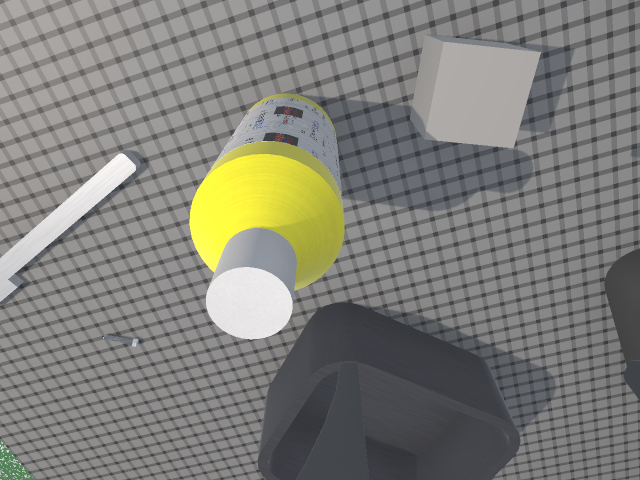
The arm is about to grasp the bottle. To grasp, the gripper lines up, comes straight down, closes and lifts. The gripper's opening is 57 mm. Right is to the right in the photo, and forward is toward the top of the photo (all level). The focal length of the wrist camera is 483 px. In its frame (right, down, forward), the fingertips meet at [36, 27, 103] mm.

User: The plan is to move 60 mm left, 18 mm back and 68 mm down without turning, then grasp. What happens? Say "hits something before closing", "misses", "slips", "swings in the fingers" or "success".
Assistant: success
